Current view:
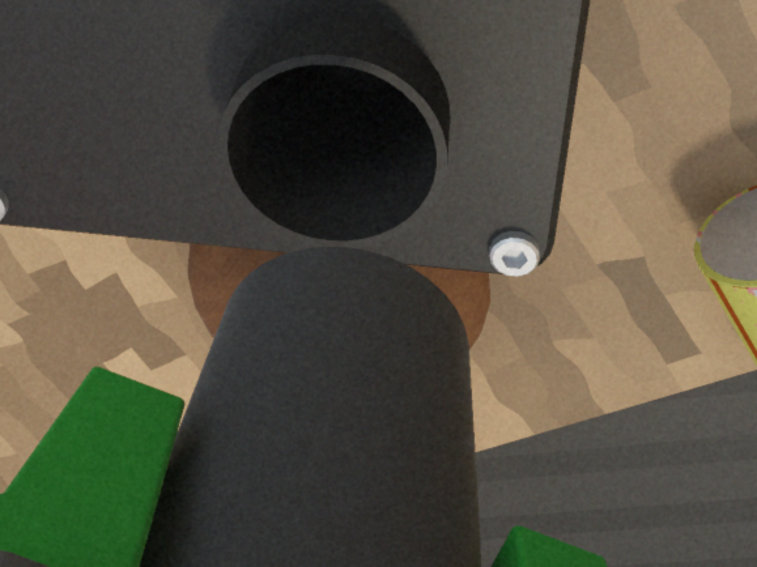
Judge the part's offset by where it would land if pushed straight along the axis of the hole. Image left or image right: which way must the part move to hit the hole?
Image left

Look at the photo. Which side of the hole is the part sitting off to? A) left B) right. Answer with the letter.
B

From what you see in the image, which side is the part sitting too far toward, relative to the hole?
The right

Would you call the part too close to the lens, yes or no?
Yes
